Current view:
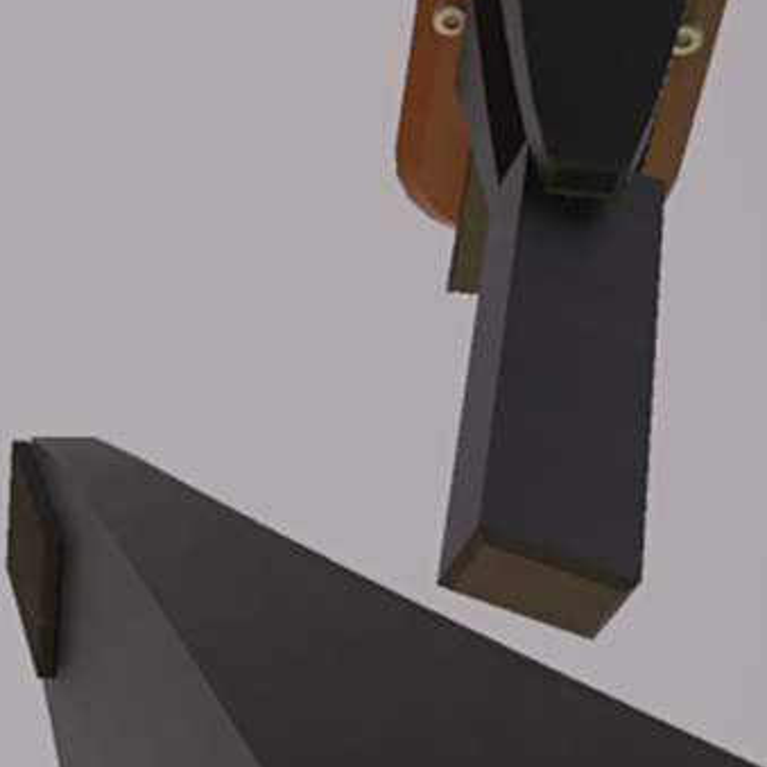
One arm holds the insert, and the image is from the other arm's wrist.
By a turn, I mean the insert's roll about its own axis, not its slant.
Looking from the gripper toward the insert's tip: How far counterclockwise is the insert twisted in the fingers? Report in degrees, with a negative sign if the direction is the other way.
15
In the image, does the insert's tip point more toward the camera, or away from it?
toward
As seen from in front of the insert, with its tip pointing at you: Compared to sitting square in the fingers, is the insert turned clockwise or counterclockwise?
clockwise
